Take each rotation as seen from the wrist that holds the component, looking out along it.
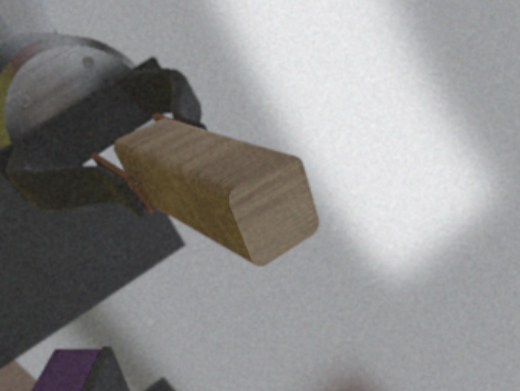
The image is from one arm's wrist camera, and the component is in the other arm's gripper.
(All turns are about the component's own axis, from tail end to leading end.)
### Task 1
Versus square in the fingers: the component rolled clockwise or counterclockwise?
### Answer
Counterclockwise
